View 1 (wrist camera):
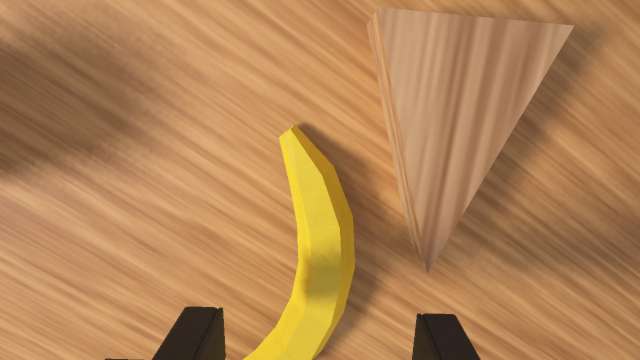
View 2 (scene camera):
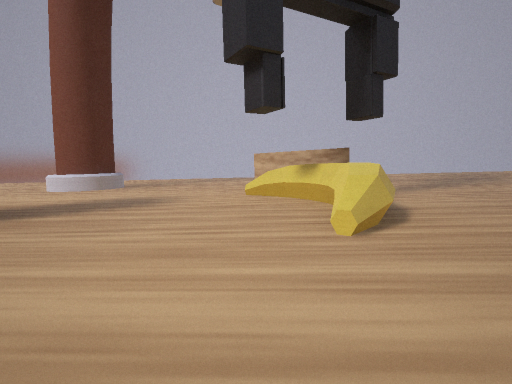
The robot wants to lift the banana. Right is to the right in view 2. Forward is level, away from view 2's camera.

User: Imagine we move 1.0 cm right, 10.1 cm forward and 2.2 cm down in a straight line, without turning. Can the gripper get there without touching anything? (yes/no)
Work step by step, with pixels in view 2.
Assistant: Path of the gripper's tip: (319, 115) to (308, 153)
Height above the table: 5.8 cm to 3.6 cm
Nothing is in the way.
Answer: yes
